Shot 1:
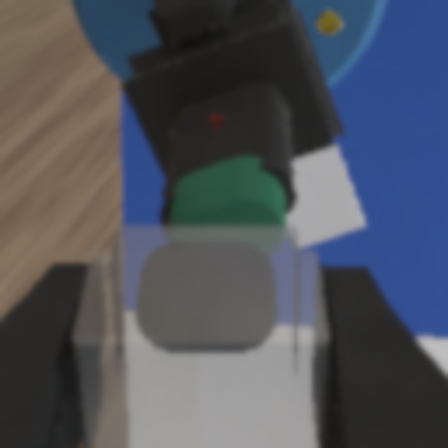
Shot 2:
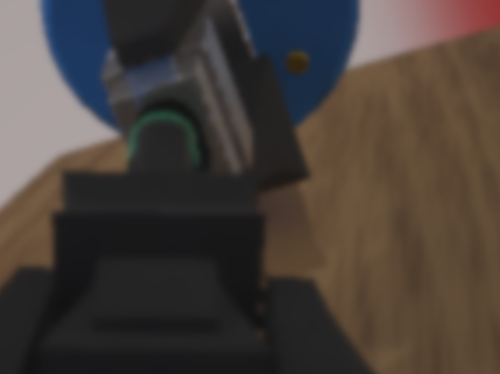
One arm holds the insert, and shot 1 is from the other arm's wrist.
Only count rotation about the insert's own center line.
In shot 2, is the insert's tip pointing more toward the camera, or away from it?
Away

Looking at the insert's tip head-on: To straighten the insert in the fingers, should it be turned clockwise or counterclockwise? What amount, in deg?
0.0°
